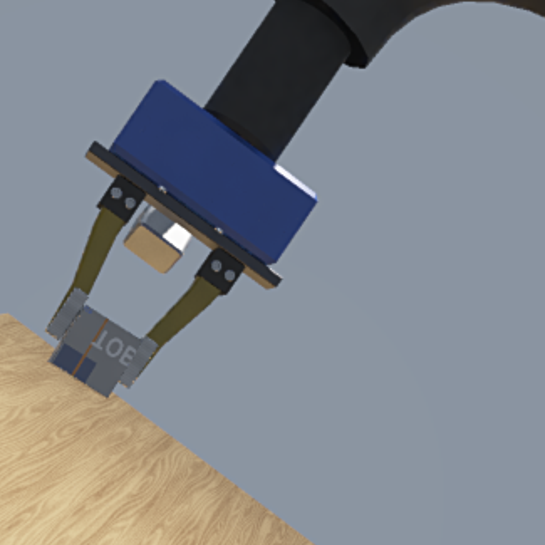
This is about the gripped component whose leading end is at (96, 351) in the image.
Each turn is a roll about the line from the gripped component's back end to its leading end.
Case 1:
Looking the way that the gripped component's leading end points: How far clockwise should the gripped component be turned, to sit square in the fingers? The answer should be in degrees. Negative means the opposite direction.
-2.5
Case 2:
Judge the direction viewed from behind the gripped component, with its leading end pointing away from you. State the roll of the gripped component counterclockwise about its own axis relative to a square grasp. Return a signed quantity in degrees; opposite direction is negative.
-2.5
